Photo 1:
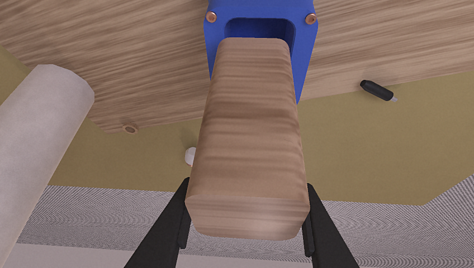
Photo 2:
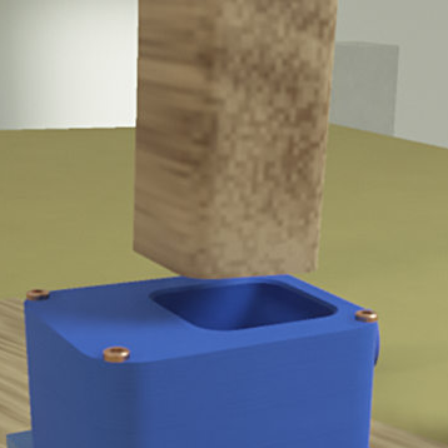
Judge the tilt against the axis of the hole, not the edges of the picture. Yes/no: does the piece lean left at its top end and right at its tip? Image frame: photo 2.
no
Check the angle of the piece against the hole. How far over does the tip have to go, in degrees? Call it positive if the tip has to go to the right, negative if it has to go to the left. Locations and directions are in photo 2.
+2°
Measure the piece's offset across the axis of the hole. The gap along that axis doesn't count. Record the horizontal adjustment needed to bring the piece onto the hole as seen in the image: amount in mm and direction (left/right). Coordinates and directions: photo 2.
5.1 mm right
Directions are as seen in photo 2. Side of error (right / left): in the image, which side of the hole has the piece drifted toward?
Left
